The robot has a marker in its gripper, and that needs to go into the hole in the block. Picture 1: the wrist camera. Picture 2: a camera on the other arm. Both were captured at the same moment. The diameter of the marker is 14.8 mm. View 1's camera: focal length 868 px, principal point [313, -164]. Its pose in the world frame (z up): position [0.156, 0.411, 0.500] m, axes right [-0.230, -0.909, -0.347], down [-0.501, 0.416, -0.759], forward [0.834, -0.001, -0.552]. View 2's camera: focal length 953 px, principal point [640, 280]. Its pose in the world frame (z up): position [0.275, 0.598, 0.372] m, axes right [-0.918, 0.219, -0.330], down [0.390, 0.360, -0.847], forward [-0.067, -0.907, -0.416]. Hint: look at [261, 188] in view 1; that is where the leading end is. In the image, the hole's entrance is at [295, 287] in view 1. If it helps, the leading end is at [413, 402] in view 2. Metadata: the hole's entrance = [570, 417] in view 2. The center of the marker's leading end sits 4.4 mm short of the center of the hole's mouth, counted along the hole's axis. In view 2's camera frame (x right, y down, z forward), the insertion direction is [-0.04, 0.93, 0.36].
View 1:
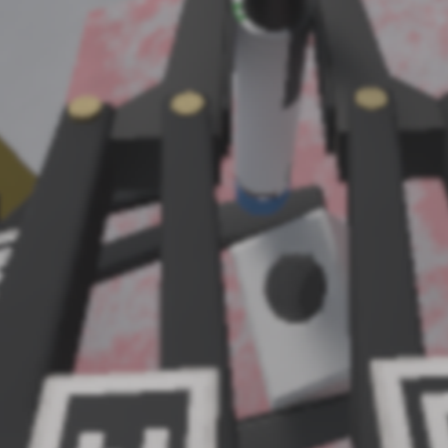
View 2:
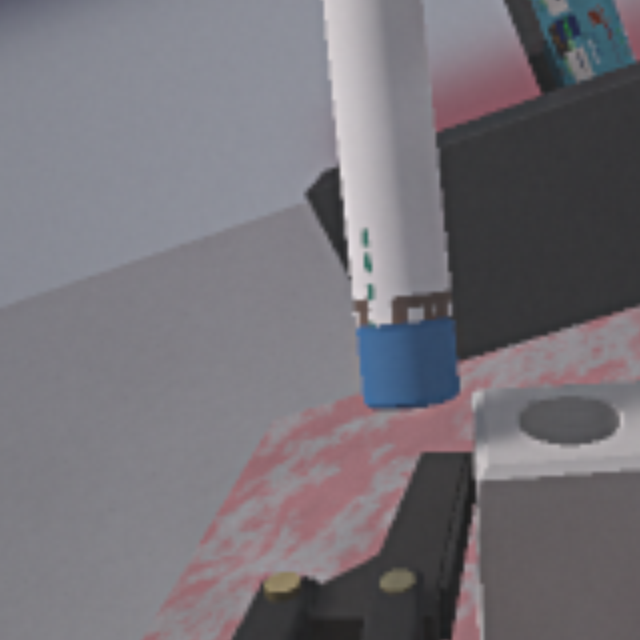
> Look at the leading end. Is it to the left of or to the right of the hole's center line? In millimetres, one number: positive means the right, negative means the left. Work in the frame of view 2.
-25
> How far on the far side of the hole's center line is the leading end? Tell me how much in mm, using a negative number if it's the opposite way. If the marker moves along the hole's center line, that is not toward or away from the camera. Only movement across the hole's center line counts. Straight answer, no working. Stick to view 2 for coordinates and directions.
-1
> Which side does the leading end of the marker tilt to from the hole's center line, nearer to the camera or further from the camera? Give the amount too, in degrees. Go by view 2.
nearer, 20°
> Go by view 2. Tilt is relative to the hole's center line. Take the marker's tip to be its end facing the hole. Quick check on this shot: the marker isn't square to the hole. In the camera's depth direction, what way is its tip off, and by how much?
Toward the camera, 20°
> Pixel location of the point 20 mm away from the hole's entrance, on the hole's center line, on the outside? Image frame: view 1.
[273, 280]
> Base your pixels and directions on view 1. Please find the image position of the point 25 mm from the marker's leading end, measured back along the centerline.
[264, 151]
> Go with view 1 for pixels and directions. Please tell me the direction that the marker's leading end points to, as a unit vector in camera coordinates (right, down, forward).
[-0.07, 0.66, 0.75]
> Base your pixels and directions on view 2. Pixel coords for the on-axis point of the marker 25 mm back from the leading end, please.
[397, 243]
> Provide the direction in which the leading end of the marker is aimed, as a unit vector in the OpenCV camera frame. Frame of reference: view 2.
[0.09, 1.00, 0.04]
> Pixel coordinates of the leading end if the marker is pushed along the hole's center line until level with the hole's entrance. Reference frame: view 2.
[414, 427]
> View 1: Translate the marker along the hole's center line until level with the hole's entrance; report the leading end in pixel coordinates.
[266, 191]
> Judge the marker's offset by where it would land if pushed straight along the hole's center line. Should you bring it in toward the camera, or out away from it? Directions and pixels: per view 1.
In toward the camera
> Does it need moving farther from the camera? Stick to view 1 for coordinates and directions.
No.
